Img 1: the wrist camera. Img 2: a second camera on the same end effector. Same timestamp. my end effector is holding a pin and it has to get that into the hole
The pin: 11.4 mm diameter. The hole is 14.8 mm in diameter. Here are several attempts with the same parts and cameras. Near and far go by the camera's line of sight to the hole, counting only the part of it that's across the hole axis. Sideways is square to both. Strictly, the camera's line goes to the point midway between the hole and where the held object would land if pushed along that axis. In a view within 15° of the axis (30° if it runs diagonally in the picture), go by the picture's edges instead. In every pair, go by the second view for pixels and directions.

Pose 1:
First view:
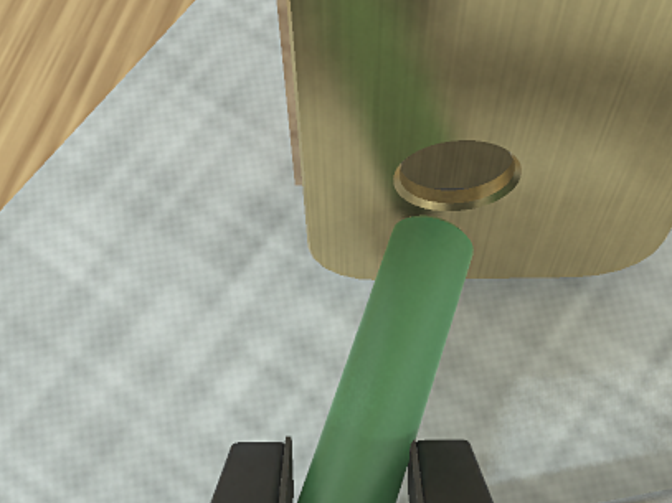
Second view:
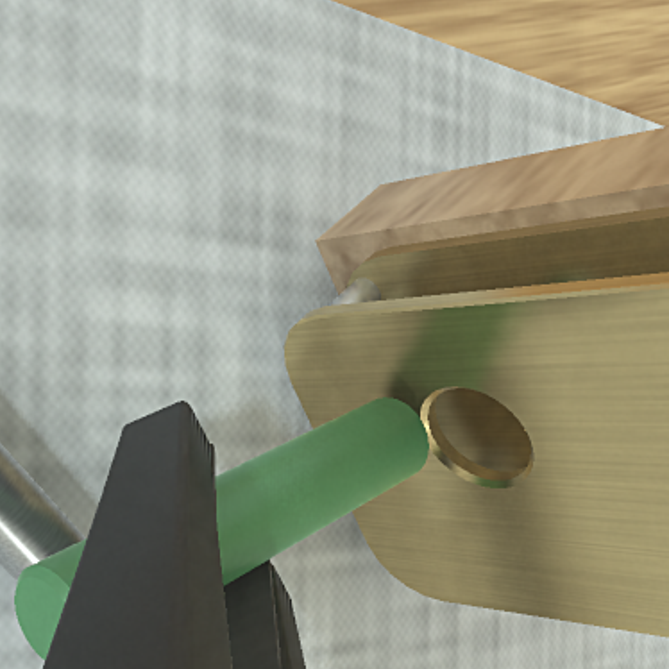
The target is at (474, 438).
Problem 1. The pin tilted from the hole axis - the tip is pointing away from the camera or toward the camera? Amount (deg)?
Away, 14 degrees
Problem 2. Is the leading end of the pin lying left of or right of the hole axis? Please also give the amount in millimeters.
Left, 7.9 mm
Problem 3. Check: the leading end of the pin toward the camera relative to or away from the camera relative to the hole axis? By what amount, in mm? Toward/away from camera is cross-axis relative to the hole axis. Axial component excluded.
Away, 6.4 mm

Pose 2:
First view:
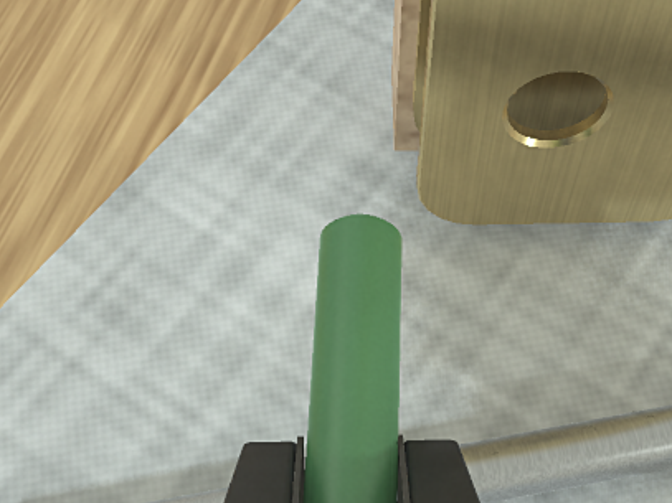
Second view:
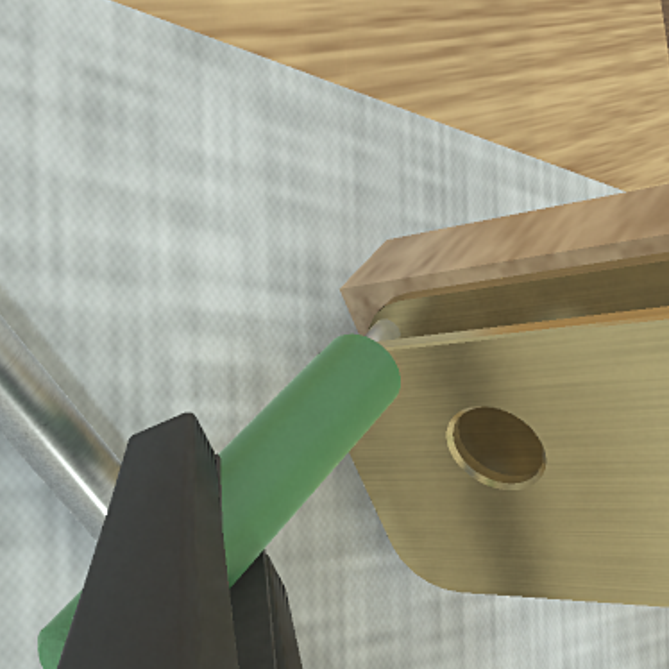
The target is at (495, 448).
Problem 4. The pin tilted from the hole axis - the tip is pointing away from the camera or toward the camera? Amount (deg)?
Away, 3 degrees
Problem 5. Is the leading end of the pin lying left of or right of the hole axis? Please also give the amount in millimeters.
Left, 21.6 mm
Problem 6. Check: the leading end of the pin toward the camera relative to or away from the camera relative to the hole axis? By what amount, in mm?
Toward, 20.2 mm

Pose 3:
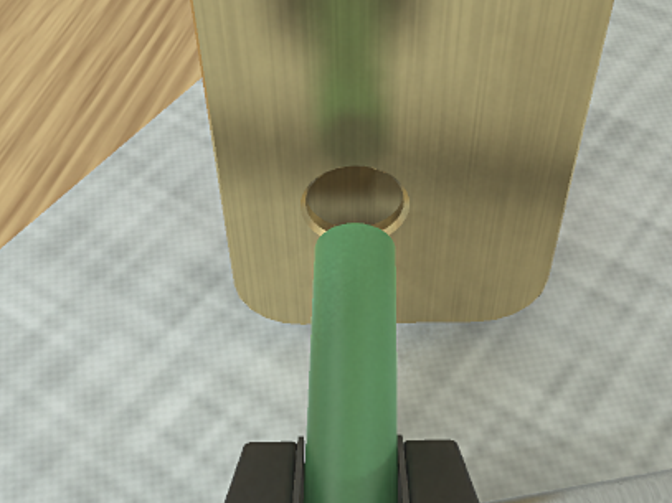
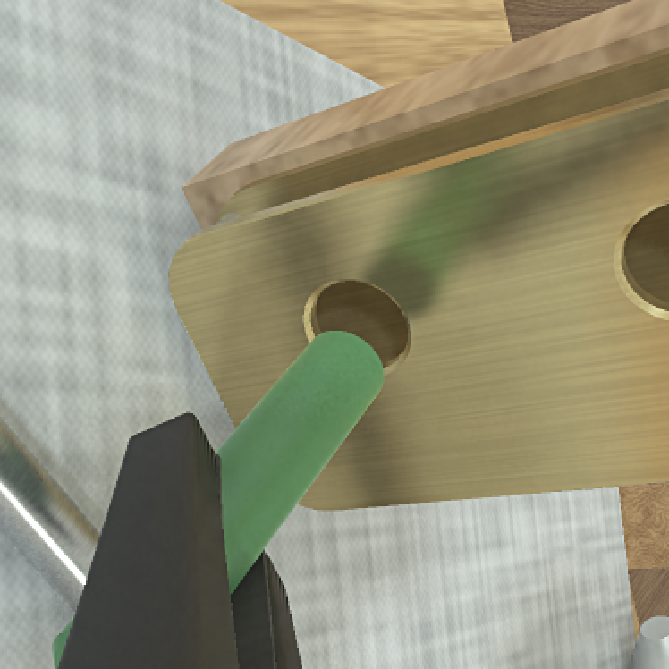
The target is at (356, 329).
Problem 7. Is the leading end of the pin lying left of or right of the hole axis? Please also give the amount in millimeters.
Right, 1.7 mm
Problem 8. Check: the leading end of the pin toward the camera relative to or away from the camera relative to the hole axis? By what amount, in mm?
Toward, 2.3 mm

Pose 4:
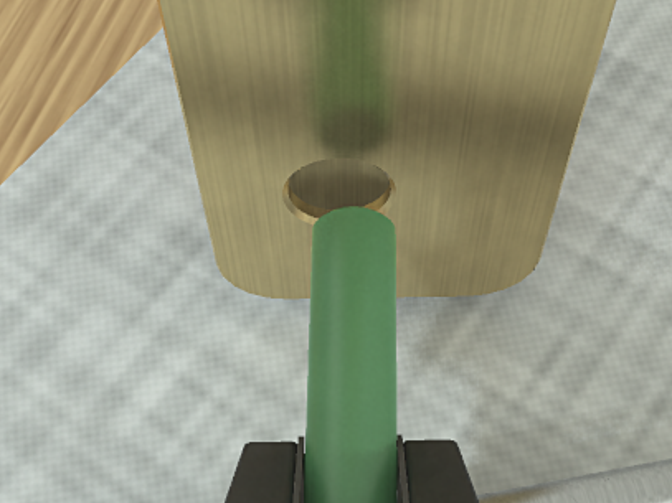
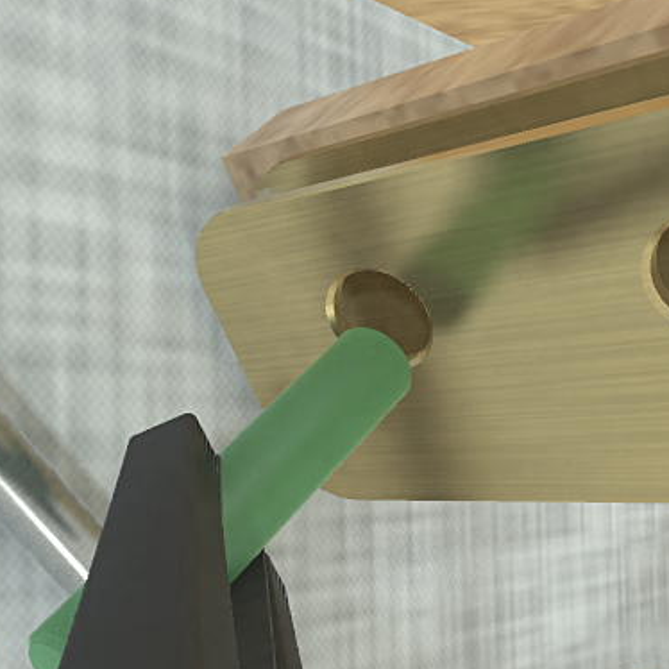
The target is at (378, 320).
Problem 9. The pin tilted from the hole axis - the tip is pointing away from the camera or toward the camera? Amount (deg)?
Toward, 1 degree
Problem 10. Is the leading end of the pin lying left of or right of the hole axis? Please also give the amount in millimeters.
Right, 3.4 mm
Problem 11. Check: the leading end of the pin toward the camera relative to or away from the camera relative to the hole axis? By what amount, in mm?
Toward, 1.6 mm
